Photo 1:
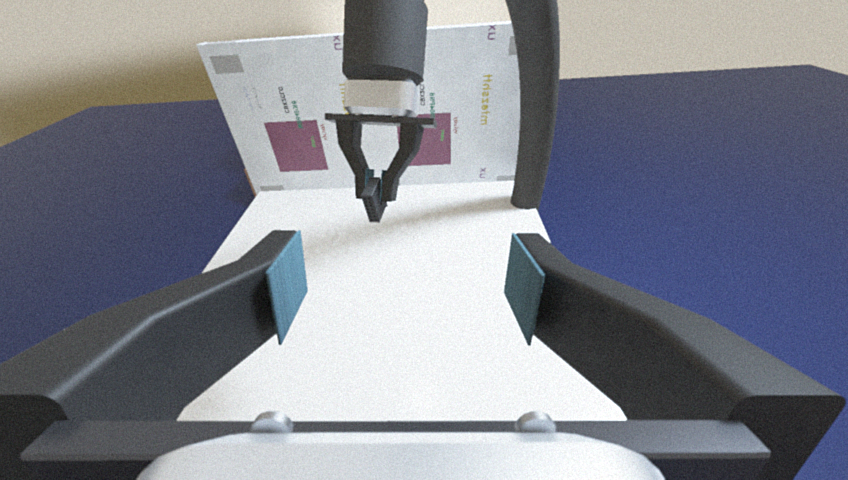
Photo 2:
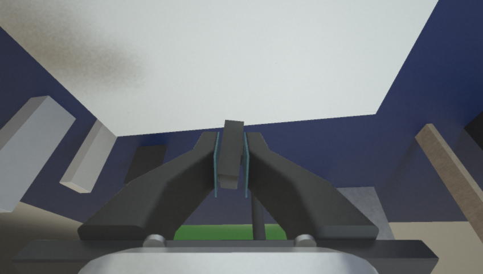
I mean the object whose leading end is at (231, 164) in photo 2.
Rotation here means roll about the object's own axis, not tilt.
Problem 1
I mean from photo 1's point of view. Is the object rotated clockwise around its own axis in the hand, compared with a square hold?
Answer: No
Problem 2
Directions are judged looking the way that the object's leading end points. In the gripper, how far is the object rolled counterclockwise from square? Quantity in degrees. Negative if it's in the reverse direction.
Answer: -5.9
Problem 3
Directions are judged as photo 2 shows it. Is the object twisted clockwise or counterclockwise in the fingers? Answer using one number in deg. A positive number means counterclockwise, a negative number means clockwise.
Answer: -5.9
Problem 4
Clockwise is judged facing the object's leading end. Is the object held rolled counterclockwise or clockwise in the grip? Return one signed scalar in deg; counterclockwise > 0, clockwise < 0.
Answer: 5.9
